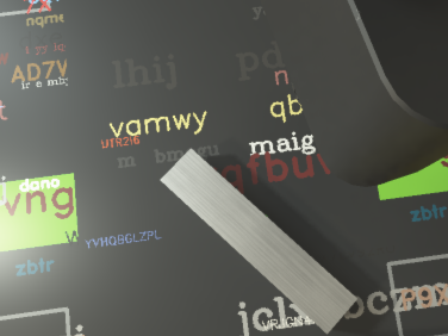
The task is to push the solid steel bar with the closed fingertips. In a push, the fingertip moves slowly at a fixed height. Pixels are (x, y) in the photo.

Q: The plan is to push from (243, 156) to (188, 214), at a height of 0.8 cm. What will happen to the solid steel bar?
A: It slides, and turns counterclockwise by about 25° (seen from above).
